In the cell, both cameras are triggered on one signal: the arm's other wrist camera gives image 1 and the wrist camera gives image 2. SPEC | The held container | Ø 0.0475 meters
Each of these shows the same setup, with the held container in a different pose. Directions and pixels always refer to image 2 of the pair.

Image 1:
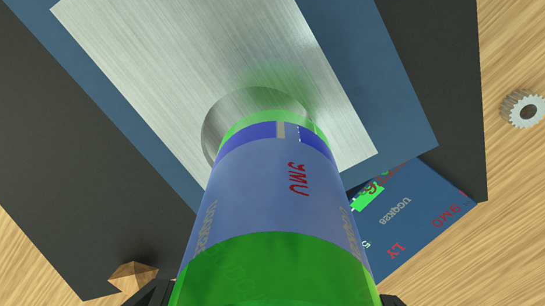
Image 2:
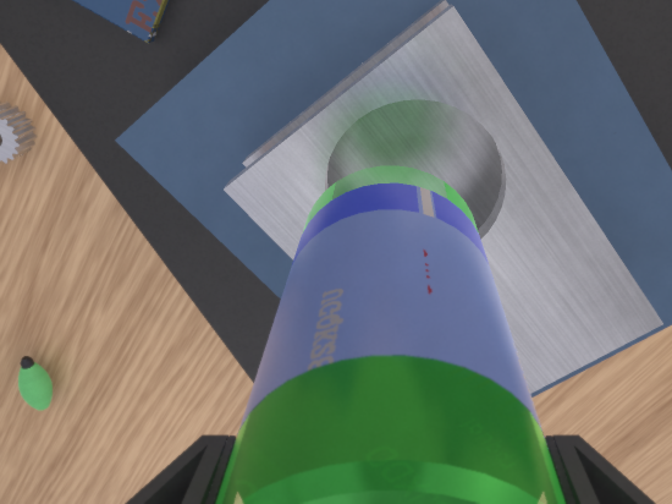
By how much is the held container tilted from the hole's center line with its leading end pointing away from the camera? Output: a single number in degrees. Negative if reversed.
0.1
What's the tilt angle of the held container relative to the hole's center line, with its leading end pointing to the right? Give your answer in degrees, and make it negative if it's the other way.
0.0

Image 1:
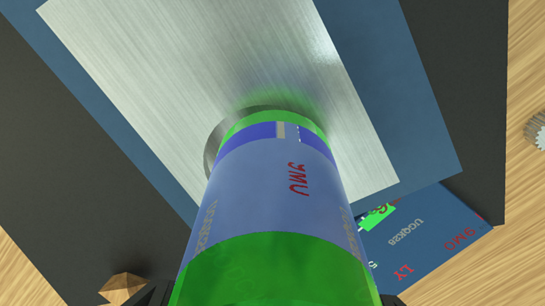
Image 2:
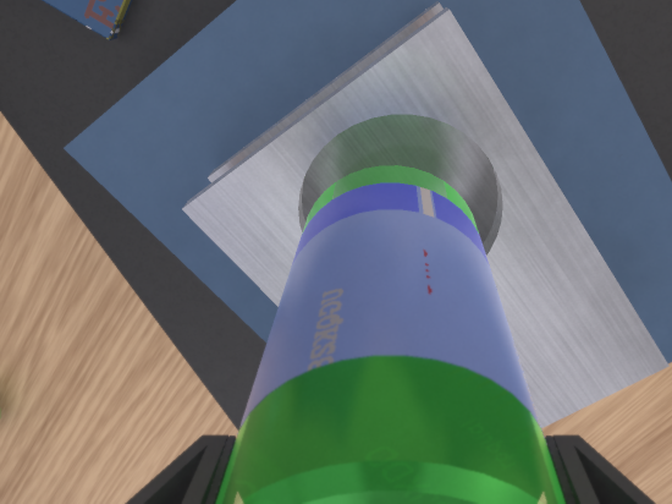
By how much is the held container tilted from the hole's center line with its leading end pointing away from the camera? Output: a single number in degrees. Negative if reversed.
-0.6
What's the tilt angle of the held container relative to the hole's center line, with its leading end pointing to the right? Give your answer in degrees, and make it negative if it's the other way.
0.9

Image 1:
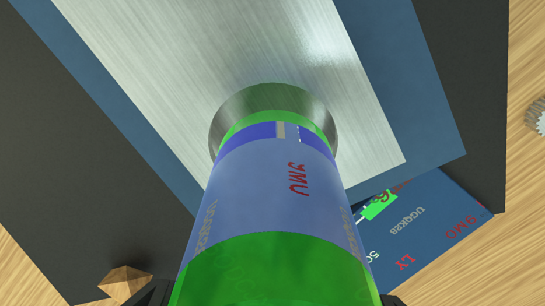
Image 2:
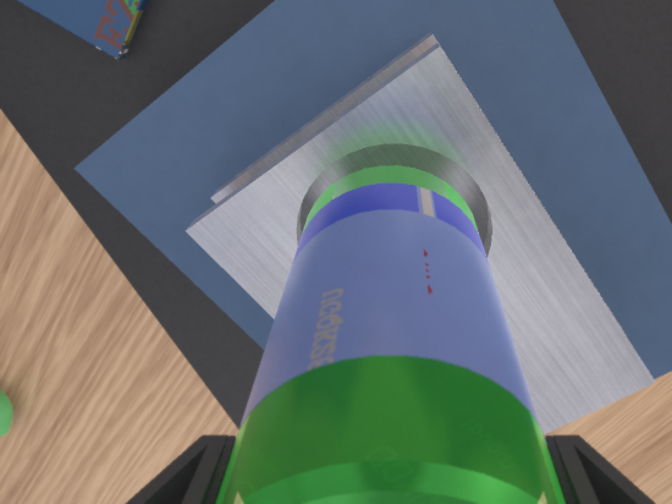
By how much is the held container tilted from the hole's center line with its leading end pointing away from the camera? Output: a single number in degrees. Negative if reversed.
-0.3
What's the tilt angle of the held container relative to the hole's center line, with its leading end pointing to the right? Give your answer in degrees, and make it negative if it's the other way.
0.0

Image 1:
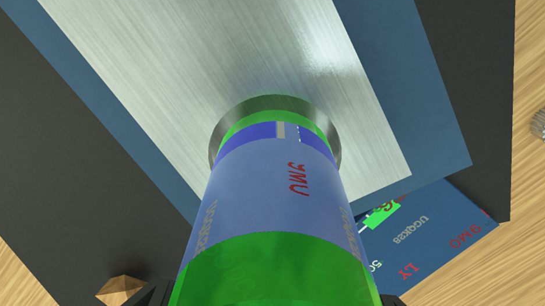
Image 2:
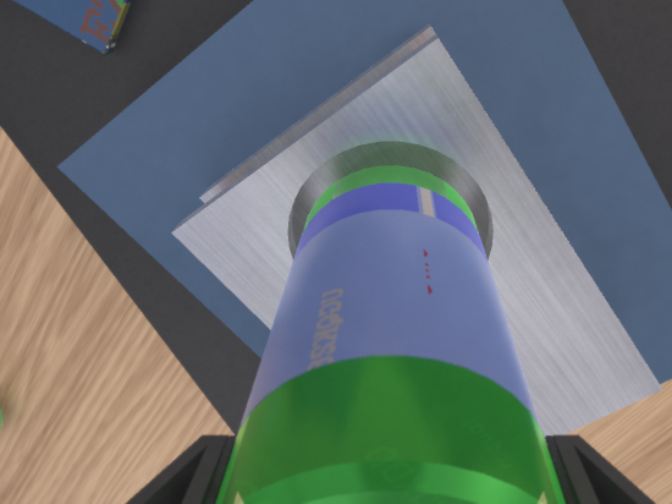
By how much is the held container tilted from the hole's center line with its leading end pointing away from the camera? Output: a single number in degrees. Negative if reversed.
0.0
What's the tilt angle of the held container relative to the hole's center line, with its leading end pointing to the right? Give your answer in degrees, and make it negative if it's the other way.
0.0
